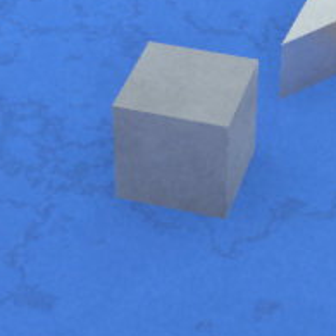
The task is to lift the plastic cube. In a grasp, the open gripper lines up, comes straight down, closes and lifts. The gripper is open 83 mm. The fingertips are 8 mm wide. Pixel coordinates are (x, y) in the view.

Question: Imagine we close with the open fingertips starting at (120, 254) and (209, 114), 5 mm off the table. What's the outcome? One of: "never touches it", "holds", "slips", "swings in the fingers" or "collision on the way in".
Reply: holds
